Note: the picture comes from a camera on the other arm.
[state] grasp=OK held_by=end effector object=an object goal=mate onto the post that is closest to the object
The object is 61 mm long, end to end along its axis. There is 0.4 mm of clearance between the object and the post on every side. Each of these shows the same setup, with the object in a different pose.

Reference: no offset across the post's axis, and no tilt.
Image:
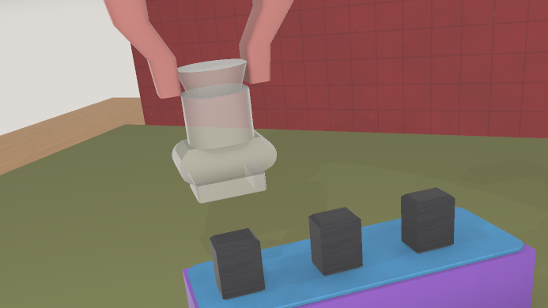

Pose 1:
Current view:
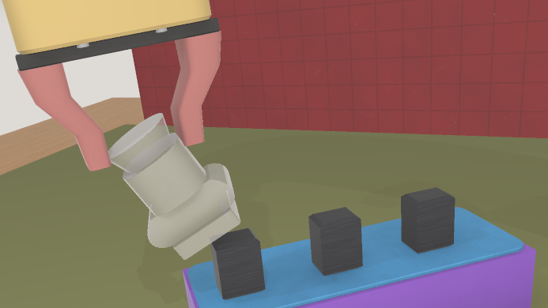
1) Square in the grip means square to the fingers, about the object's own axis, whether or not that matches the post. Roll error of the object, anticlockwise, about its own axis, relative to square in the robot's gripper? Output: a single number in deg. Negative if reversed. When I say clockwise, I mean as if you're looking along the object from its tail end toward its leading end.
-18
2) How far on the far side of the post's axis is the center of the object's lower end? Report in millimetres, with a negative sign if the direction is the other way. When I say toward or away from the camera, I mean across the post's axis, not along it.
-6.2
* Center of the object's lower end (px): (210, 229)
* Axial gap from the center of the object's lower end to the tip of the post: 8.5 mm

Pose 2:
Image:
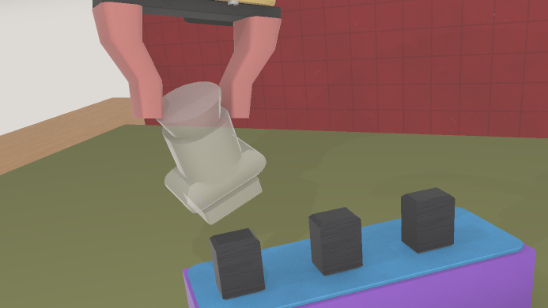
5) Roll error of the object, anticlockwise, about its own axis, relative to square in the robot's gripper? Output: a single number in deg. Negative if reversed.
6
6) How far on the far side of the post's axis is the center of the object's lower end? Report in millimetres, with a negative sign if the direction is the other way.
14.7
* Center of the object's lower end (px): (224, 196)
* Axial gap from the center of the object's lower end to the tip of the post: 17.0 mm

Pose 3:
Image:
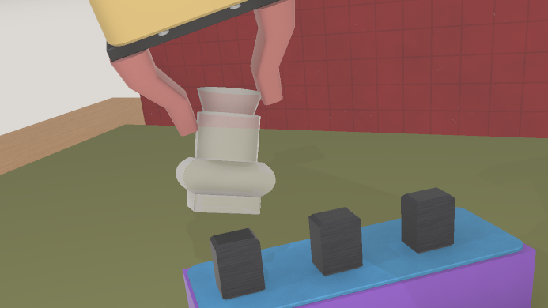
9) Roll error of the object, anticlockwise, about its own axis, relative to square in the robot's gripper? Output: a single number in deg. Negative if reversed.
12
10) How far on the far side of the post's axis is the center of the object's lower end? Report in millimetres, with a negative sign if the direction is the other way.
5.0
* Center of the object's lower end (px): (222, 209)
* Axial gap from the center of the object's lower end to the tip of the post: 13.7 mm

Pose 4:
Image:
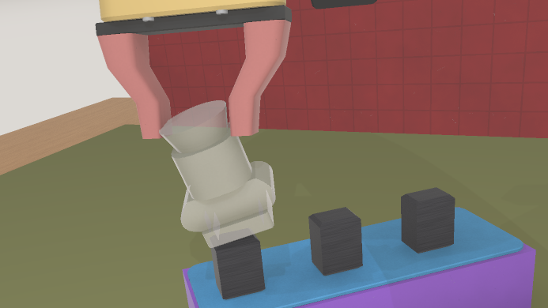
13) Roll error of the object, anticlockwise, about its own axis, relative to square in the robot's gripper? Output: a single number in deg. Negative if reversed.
13
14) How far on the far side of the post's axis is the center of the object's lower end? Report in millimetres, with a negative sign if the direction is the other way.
-5.5
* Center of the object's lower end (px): (241, 224)
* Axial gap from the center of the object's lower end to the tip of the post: 8.7 mm

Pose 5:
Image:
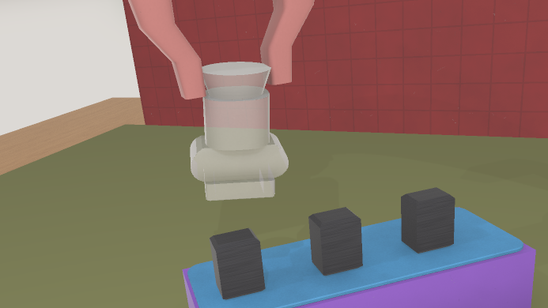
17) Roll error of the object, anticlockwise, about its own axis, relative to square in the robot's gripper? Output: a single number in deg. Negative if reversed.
-10
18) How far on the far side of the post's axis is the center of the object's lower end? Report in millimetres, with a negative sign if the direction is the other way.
4.7
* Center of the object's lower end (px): (238, 188)
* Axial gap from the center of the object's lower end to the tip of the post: 24.5 mm

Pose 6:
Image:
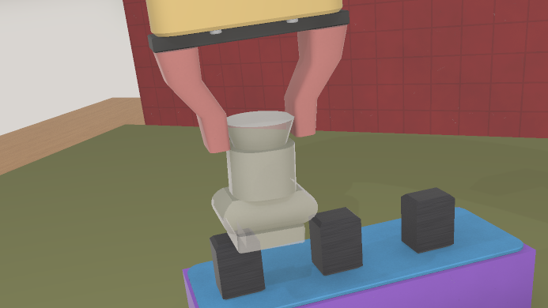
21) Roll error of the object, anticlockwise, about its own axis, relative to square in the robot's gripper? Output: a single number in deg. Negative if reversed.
0
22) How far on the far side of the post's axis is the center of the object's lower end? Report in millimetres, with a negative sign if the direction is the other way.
-7.0
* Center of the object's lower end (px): (264, 236)
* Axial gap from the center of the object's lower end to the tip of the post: 1.0 mm

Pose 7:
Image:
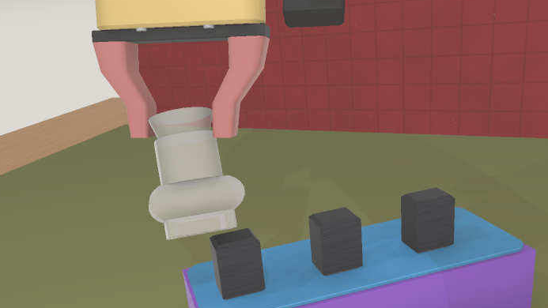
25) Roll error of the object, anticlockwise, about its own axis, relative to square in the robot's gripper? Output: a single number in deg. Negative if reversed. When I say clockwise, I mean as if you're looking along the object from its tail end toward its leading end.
21
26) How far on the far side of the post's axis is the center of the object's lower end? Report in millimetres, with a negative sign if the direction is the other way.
-5.3
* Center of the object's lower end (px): (200, 233)
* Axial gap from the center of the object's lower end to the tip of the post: 6.8 mm
